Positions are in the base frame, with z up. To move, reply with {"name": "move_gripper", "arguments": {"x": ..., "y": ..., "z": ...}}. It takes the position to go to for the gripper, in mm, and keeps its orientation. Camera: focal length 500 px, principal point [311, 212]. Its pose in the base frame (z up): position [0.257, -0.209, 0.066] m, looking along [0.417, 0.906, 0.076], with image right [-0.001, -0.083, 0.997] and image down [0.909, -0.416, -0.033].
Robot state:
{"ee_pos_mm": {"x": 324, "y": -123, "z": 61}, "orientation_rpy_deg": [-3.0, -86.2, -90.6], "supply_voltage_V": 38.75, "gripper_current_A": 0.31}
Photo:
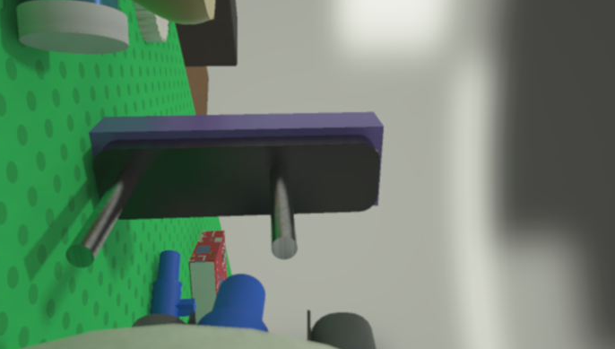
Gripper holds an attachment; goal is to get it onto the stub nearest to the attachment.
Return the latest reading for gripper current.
0.31 A
